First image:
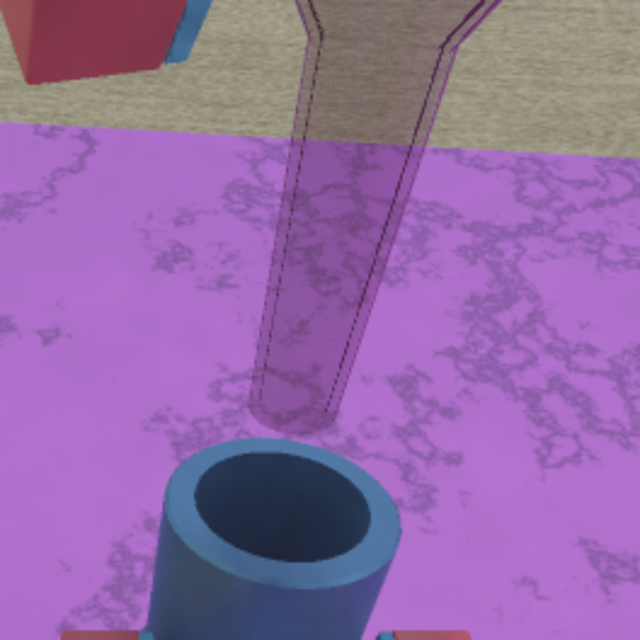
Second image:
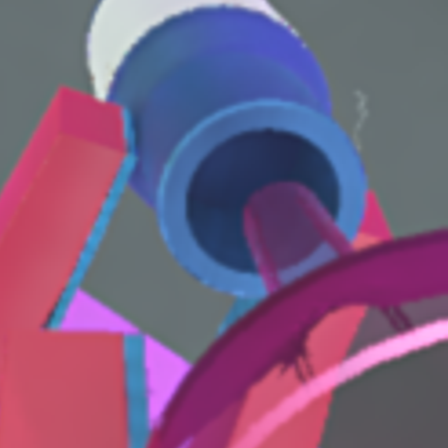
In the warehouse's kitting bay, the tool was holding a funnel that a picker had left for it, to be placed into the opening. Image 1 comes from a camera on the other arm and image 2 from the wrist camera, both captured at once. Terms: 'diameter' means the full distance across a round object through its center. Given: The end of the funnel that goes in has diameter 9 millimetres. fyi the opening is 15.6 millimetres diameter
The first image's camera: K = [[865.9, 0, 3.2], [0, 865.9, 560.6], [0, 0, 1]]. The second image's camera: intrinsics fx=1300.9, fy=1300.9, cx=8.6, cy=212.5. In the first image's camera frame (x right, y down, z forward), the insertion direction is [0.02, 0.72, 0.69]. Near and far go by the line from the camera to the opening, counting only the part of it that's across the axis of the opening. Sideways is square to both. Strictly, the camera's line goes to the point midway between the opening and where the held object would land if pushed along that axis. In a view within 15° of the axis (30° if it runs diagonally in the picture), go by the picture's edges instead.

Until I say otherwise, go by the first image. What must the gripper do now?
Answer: It's lined up and straight, so guide it straight in.
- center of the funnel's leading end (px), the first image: (291, 409)
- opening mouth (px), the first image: (281, 503)
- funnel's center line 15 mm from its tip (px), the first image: (333, 236)
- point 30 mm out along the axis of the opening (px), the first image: (370, 158)
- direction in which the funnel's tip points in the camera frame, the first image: [0.03, 0.72, 0.70]
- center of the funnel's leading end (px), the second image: (282, 218)
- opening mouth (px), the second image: (262, 202)
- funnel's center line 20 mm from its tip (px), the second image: (331, 308)
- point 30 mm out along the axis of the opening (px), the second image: (332, 332)
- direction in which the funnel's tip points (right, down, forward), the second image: [0.00, -0.35, 0.94]
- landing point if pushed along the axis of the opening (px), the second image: (264, 186)
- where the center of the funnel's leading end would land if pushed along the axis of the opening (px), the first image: (271, 492)
